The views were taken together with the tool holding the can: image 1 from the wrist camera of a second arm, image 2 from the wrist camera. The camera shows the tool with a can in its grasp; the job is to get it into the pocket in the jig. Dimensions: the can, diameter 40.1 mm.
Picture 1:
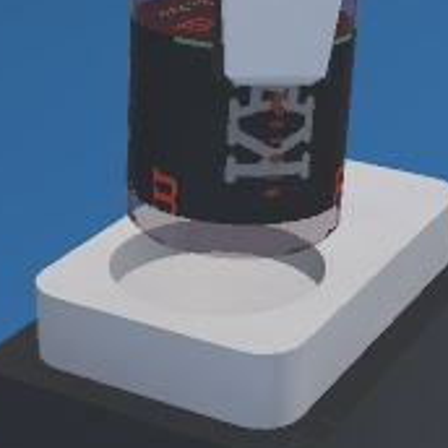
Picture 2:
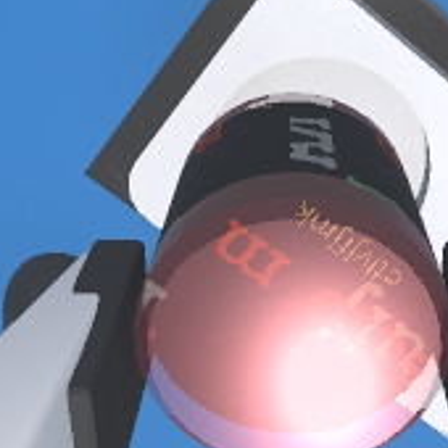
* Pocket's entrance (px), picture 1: [217, 264]
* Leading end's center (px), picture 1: [232, 221]
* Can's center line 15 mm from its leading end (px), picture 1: [236, 145]
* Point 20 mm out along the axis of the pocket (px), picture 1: [218, 168]
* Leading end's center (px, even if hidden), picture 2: [292, 201]
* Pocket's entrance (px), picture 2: [316, 171]
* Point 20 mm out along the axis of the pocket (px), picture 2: [314, 209]
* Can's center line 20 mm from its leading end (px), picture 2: [293, 251]
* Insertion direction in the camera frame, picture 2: [0.05, -0.40, 0.91]
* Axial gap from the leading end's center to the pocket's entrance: 0.011 m
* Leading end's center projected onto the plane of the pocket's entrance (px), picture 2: [295, 181]
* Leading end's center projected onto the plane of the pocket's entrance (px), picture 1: [231, 272]

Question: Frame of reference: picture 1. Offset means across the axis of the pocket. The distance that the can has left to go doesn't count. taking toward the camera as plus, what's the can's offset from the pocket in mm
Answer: +4 mm

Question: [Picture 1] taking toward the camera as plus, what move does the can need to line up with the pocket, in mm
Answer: -4 mm

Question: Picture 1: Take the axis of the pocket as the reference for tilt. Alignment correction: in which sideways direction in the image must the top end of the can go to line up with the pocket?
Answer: Left

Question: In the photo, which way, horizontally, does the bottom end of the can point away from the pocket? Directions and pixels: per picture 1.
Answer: Left

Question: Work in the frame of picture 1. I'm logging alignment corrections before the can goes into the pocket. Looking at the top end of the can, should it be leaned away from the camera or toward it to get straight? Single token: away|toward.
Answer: toward
